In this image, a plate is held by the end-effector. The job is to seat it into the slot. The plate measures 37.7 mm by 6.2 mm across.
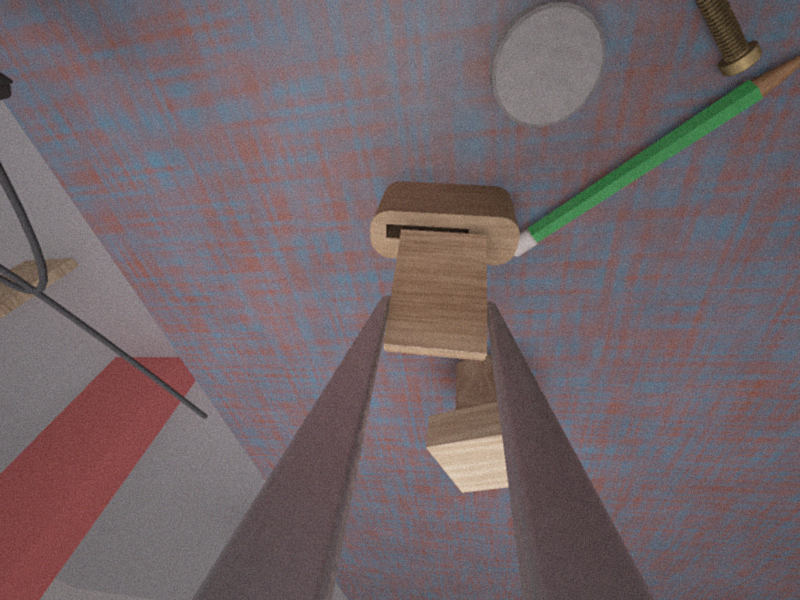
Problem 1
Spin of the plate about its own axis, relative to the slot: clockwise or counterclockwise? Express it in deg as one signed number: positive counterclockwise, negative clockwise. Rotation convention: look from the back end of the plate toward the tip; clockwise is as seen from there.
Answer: -1
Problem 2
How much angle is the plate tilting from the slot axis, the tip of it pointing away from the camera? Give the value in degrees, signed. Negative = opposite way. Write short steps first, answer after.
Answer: Tip at x=443, y=236
50 mm back along its center line: x=435, y=335
If it were straight, that would be at x=436, y=305
The difference has a component of 34.7 px away from the camera
At about 2.08 px/mm, that's 34.7 / 2.08 = 16.7 mm
Its back end leans asin(16.7 / 50) = 20° that way, so its tip points toward the camera
=> -20
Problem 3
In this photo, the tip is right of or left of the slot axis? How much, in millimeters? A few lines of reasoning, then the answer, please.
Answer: Tip at x=443, y=236, slot at x=426, y=233
Gap along the axis ≈ 7.3 mm
Pushed straight in, it lands at x=443, y=229
Its miss has a component of 16.3 px right
Scale that way ≈ 2.14 px/mm
Offset = 16.3 / 2.14 = 7.6 mm
=> right, 7.6 mm
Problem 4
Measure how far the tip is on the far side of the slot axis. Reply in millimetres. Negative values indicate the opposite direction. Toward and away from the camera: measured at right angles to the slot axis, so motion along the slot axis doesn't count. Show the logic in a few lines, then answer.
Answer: Tip at x=443, y=236, slot at x=426, y=233
Gap along the axis ≈ 7.3 mm
Pushed straight in, it lands at x=443, y=229
Its miss has a component of 6.3 px toward the camera
Scale that way ≈ 1.93 px/mm
Offset = 6.3 / 1.93 = 3.3 mm
=> -3.3
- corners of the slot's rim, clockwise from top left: x=385, y=223, x=469, y=228, x=467, y=243, x=386, y=238
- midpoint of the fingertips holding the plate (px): x=437, y=302
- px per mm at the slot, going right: 2.1
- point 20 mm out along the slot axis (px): x=423, y=255
